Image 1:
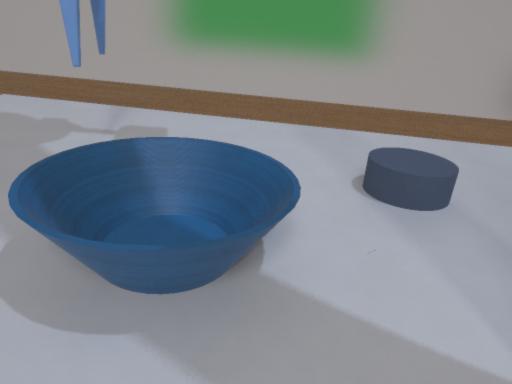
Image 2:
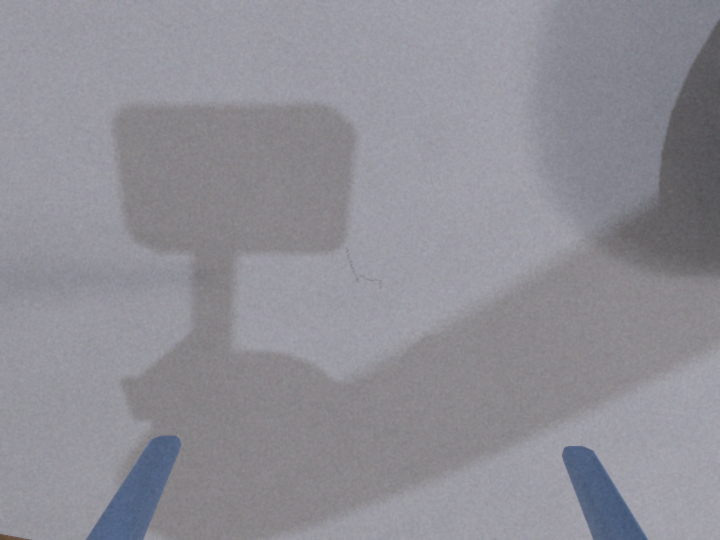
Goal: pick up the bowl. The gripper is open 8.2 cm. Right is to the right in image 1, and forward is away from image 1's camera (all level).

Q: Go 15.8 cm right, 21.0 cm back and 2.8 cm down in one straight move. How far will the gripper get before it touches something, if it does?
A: All the way
